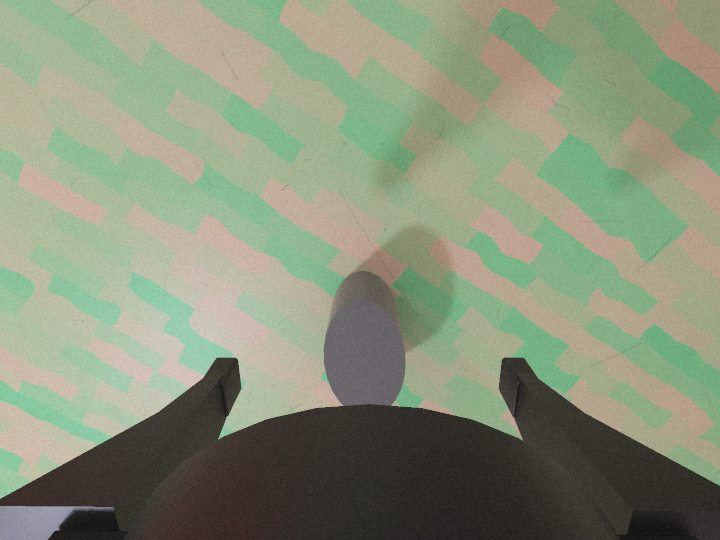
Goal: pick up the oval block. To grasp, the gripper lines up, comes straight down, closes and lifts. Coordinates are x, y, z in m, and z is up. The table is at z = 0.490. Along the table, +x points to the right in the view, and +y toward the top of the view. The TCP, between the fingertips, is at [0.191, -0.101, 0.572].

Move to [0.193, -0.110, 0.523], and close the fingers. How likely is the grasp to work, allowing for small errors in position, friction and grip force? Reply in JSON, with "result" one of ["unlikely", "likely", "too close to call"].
{"result": "likely"}

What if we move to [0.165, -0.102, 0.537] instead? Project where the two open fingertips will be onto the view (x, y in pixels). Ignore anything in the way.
[204, 327] and [411, 327]

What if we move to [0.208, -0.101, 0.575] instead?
[288, 379] and [554, 379]
